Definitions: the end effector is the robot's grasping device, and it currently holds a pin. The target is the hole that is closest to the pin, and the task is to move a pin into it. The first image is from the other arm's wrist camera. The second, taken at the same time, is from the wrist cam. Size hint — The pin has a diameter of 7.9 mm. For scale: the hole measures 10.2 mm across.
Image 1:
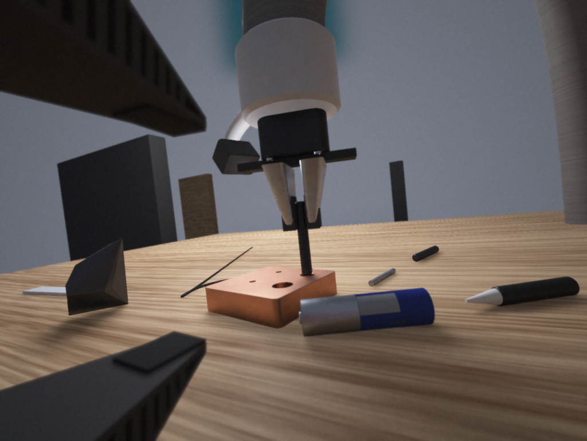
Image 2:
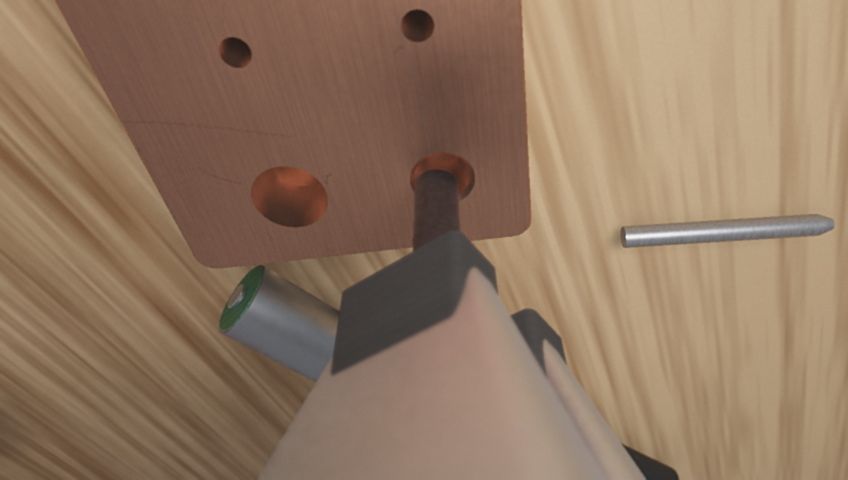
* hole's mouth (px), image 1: [307, 274]
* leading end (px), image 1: [307, 274]
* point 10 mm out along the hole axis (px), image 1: [306, 260]
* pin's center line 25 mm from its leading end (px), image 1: [303, 240]
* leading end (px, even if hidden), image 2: [436, 183]
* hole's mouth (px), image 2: [442, 179]
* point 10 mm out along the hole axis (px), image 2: [443, 214]
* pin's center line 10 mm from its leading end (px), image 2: [436, 218]
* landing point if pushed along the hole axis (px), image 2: [436, 183]
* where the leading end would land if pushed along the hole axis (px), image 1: [307, 274]
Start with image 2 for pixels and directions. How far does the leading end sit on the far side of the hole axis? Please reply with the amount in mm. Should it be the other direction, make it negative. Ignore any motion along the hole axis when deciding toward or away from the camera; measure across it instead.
0.7
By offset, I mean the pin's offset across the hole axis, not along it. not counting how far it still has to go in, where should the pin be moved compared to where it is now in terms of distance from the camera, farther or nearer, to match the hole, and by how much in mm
nearer, 0.7 mm
